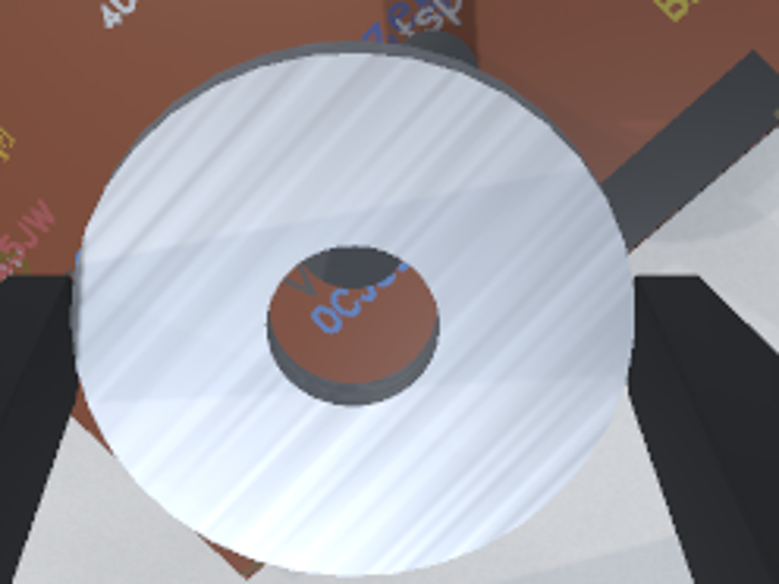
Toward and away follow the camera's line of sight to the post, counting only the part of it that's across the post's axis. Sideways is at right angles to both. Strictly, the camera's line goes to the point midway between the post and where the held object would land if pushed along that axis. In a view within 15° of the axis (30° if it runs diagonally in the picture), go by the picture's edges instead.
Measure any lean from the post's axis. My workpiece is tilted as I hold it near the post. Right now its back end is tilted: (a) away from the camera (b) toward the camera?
b
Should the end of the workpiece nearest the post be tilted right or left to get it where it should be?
right
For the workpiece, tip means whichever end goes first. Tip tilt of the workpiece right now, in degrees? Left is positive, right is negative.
+9°
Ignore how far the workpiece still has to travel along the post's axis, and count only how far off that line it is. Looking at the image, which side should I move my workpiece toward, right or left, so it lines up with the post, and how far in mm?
Left, 3 mm
